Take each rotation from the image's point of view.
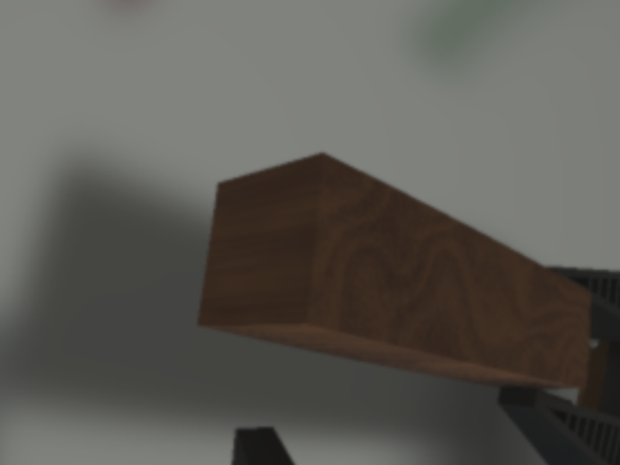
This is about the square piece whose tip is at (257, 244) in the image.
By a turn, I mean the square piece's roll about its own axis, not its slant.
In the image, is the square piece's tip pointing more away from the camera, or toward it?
toward

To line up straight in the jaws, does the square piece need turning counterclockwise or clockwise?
clockwise

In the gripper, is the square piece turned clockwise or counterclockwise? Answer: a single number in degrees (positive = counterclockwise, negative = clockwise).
6
